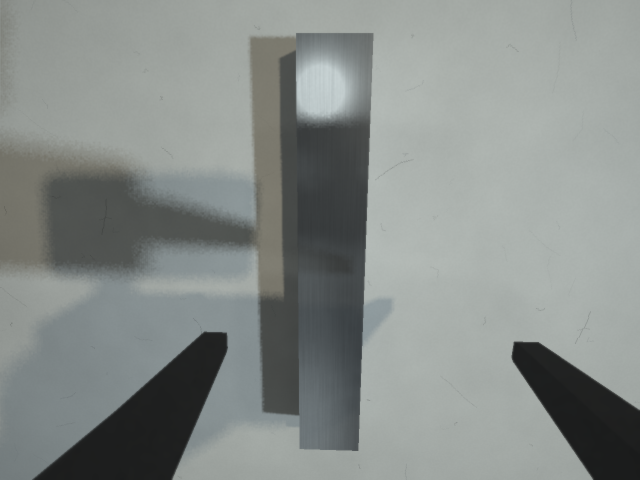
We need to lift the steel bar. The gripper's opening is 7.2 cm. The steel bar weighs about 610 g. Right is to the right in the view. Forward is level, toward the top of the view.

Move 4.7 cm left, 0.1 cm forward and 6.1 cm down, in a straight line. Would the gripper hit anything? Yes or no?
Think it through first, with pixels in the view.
Path of the gripper's tip: (368, 344) to (240, 263)
Height above the table: 6.7 cm to 0.5 cm
After 5.9 cm, a finger hits the steel bar at (364, 274).
Answer: Yes

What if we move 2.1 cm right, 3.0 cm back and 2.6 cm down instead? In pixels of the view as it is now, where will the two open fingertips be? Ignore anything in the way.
(315, 383) and (531, 390)
